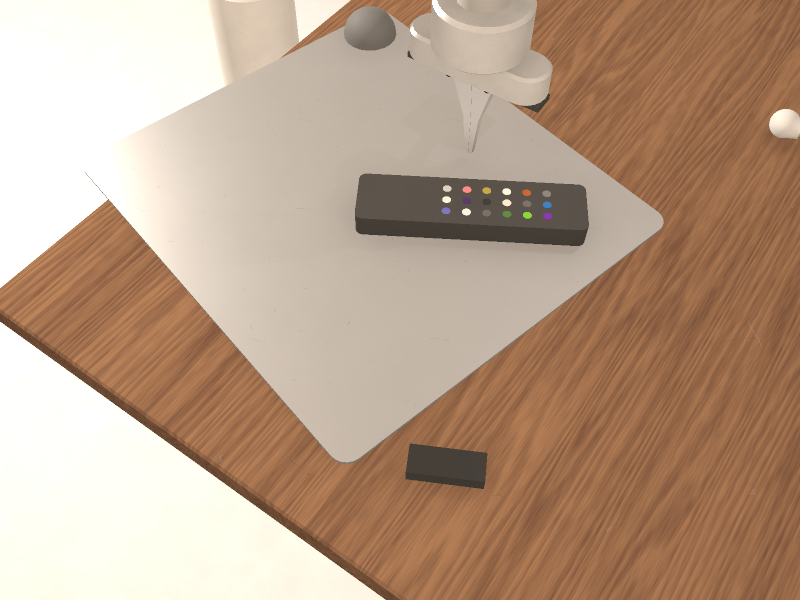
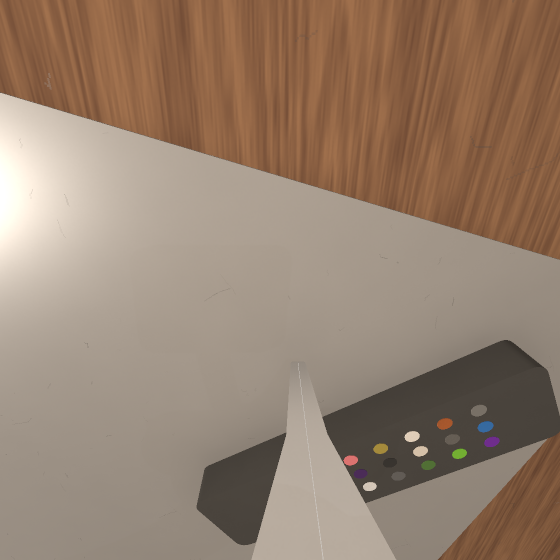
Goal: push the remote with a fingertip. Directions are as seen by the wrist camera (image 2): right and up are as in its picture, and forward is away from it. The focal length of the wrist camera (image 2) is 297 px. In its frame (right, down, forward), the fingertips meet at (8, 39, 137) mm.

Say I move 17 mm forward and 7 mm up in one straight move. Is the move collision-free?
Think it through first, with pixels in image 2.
Path of the gripper's tip: (297, 364) to (295, 341)
Height above the table: 7 mm to -11 mm
After 8 mm, a finger hits the table at (296, 356).
Answer: No.

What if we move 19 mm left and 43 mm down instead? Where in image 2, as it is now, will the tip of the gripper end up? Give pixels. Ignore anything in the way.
(257, 457)
